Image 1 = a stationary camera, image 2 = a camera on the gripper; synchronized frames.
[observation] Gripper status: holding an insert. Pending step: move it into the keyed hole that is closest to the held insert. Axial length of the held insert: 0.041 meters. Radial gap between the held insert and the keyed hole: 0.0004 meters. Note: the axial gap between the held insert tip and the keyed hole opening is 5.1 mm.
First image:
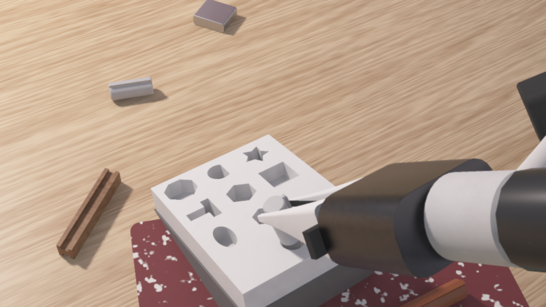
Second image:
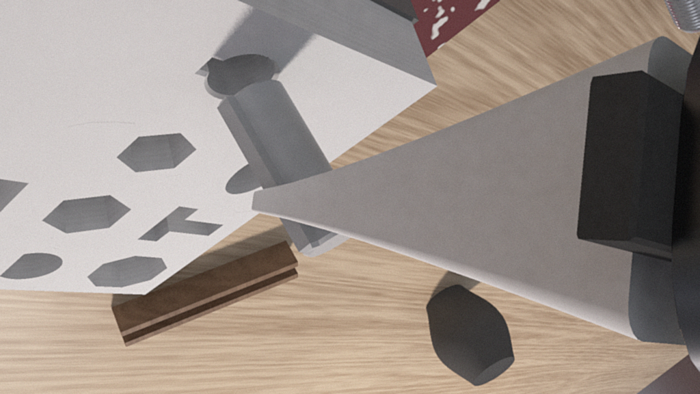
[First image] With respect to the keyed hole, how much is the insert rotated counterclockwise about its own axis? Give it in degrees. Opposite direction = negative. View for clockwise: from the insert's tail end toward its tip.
5
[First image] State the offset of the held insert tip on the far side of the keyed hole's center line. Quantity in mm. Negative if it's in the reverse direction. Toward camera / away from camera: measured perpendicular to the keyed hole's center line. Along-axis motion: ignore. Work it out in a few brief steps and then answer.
The first image: tip at [290, 236], keyed hole at [292, 241]
The second image: tip at [251, 96], keyed hole at [242, 78]
Let g be the gap along the axis, d the offset away from the first image's camera, and s the offset to the right in the first image
s ≈ -1.3 mm
In the first image it looks 3.3 mm out along the axis: 0.73 g + 0.68 d = 3.3
In the second image it looks 1.0 mm across the axis (right is positive): -0.98 d - 0.21 s = 1.0
Solving: g = 5.2 mm, d = -0.7 mm
So: -0.7
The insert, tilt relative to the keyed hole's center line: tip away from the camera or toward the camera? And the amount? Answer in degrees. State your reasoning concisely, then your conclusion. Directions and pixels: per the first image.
Tip at [290, 236]
30 mm back along its center line: [278, 213]
If it were straight, that would be at [286, 205]
The difference has a component of 5.6 px toward the camera
At about 0.92 px/mm, that's 5.6 / 0.92 = 6.1 mm
Its tail end leans asin(6.1 / 30) = 12° that way, so its tip points away from the camera
So: away, 12°
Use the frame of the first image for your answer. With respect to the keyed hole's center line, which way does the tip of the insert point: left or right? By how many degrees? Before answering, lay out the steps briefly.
Tip at [290, 236]
30 mm back along its center line: [278, 213]
If it were straight, that would be at [286, 205]
The difference has a component of 9.0 px left
At about 1.42 px/mm, that's 9.0 / 1.42 = 6.3 mm
Its tail end leans asin(6.3 / 30) = 12° that way, so its tip points right
So: right, 12°
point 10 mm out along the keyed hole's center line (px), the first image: [291, 231]
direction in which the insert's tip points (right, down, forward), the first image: [0.30, 0.63, 0.72]
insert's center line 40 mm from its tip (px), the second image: [333, 236]
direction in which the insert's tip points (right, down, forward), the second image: [-0.50, -0.84, 0.20]
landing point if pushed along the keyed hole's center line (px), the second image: [246, 79]
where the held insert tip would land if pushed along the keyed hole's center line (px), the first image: [290, 241]
